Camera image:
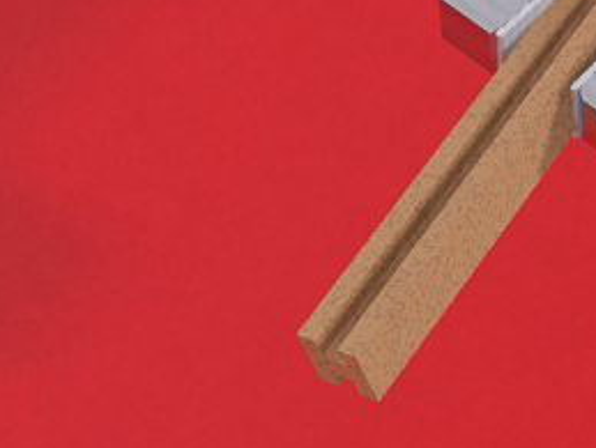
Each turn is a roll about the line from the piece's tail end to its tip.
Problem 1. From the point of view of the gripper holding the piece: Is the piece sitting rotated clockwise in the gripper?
Yes
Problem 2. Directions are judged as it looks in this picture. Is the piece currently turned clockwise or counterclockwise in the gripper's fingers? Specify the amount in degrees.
16° counterclockwise
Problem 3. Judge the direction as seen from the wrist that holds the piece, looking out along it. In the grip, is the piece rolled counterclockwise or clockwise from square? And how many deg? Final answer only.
16° clockwise
